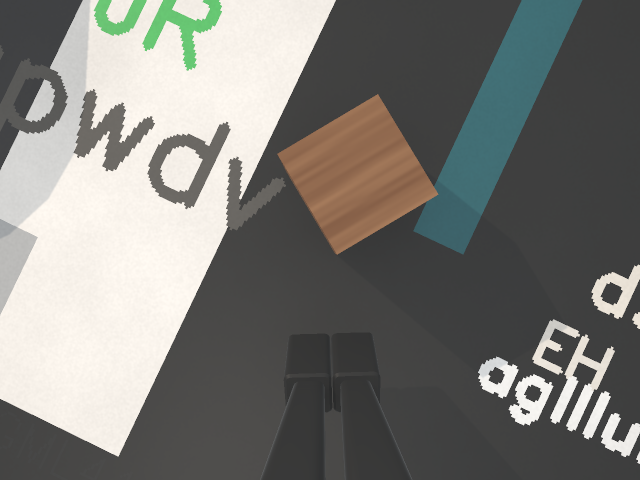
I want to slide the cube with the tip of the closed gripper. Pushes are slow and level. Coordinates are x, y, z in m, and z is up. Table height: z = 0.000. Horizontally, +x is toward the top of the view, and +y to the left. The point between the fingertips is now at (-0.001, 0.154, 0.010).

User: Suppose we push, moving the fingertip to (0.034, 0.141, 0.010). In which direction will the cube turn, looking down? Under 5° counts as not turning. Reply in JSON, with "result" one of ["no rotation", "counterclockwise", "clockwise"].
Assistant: {"result": "counterclockwise"}

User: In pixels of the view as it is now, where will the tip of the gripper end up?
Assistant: (392, 190)
